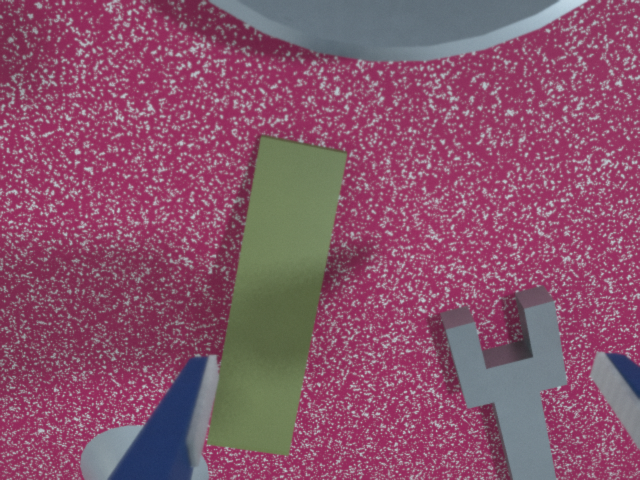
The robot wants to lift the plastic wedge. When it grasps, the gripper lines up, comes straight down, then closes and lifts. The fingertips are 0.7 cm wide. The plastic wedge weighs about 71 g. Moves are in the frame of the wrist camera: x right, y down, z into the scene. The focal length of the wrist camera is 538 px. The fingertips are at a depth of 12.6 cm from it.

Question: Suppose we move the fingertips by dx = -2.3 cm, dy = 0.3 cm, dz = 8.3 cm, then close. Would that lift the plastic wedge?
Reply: Yes.

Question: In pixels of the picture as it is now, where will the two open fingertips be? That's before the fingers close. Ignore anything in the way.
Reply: (199, 324) and (426, 323)

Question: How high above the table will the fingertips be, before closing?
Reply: 1.7 cm
